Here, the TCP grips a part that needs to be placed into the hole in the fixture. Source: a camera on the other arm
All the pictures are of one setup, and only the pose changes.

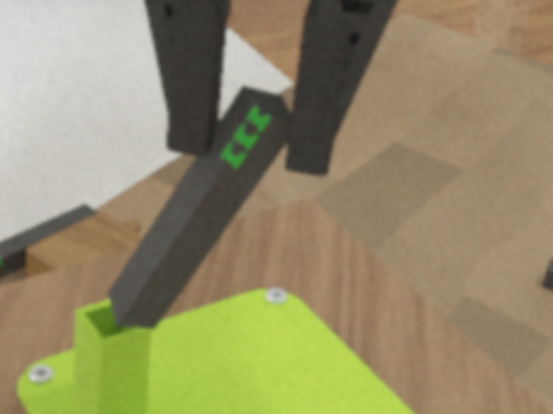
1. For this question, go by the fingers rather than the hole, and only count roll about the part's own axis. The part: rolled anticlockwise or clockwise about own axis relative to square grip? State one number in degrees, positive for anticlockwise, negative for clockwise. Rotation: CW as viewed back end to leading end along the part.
30.3

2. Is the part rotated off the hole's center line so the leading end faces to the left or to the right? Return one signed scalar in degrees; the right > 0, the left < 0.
-23.4

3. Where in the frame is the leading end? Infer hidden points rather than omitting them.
(129, 313)

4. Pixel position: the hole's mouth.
(113, 319)

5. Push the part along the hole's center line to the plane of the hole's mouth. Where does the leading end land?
(128, 333)

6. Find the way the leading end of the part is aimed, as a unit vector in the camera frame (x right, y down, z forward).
[-0.50, 0.66, 0.56]

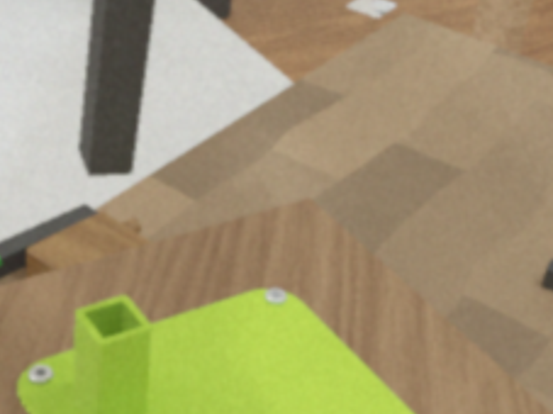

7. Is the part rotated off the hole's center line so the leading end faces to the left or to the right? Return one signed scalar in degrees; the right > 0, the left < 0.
-4.1

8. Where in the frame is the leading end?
(104, 164)

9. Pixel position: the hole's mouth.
(113, 319)

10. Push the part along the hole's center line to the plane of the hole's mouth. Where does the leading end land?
(101, 306)

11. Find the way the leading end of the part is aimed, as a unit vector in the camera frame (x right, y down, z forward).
[-0.18, 0.76, 0.63]

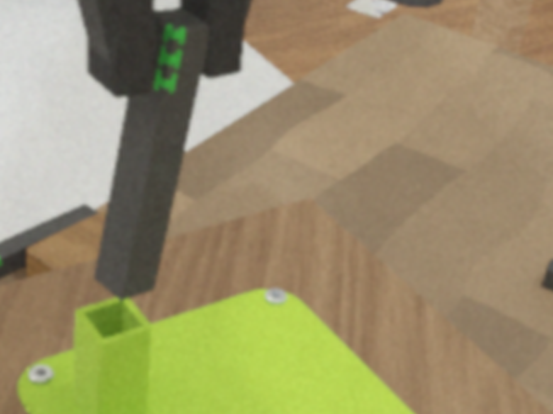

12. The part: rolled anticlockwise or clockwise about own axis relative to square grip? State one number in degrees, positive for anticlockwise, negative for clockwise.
11.2

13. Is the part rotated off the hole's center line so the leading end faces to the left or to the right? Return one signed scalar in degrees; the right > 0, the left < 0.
-7.6

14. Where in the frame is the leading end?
(123, 286)

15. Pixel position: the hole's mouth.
(113, 319)

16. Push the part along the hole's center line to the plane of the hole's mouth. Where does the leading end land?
(121, 330)

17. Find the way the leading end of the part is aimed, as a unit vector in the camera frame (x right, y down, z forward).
[-0.23, 0.83, 0.51]

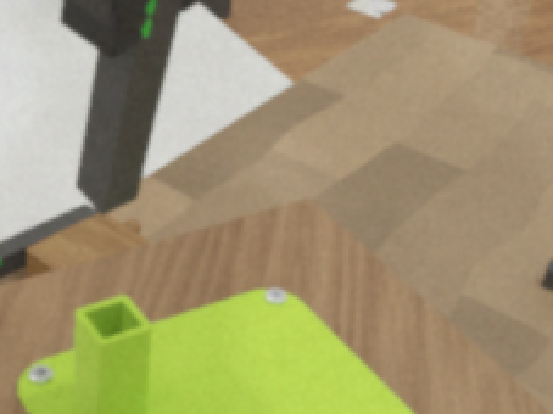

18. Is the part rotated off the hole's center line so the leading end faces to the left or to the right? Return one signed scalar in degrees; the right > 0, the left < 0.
-6.4

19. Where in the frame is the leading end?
(105, 194)

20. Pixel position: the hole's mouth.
(113, 319)

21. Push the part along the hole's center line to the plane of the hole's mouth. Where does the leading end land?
(103, 305)

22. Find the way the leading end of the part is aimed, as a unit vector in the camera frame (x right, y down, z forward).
[-0.23, 0.61, 0.75]

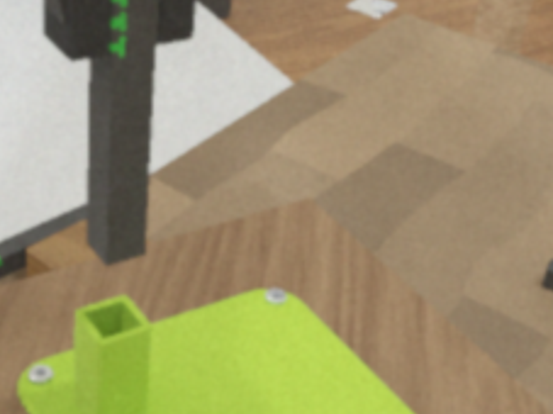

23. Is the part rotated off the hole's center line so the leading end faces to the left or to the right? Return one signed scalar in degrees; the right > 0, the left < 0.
0.0

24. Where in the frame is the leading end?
(115, 251)

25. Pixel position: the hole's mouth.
(113, 319)

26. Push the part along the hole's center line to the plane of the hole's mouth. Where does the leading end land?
(113, 319)

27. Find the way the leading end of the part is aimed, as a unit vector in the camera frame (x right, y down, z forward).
[-0.10, 0.80, 0.59]

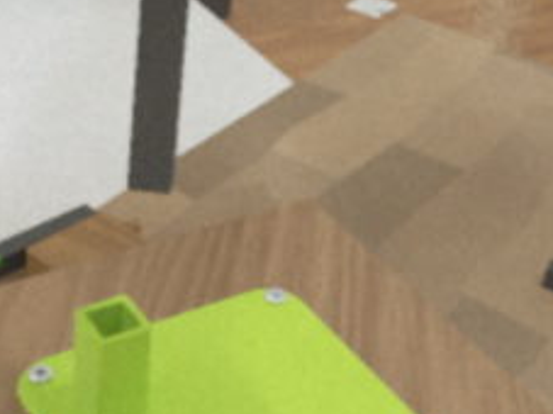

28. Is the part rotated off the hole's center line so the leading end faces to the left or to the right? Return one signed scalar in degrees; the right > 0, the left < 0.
-1.6

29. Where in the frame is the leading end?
(150, 186)

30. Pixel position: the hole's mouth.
(113, 319)

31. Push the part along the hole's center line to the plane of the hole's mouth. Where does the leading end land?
(144, 296)

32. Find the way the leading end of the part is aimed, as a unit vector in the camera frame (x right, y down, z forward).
[-0.11, 0.93, 0.36]

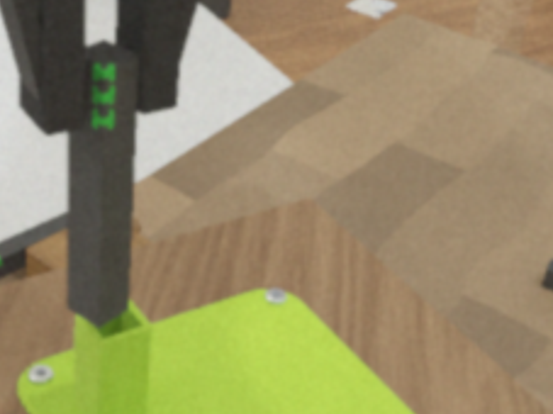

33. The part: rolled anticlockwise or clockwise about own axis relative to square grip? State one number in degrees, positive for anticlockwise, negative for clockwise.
18.7

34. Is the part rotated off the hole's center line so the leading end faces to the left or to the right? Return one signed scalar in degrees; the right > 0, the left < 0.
0.0

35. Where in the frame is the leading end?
(98, 311)

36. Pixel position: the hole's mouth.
(113, 319)

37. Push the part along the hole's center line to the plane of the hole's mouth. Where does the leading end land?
(97, 334)

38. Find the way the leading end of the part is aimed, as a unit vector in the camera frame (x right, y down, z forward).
[-0.10, 0.80, 0.59]

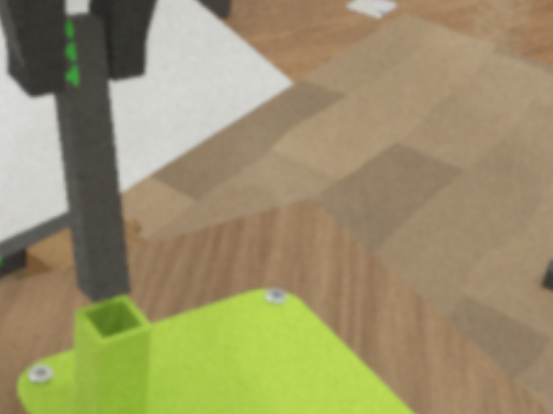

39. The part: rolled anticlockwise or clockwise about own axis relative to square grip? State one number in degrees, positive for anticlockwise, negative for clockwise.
-4.7

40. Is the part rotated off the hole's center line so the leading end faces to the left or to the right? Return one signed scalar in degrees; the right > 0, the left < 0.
7.3

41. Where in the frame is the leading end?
(104, 292)

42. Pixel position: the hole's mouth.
(113, 319)

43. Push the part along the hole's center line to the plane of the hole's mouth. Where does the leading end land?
(103, 306)

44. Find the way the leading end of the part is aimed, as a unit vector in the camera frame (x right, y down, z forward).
[0.05, 0.93, 0.37]
